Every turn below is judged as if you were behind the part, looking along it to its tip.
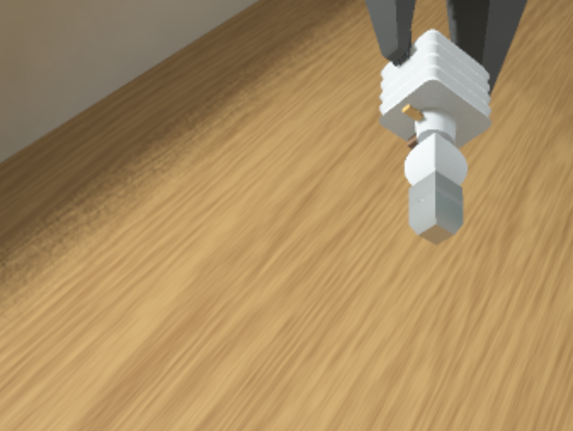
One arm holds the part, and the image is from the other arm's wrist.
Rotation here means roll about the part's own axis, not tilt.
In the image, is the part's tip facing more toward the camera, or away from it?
toward
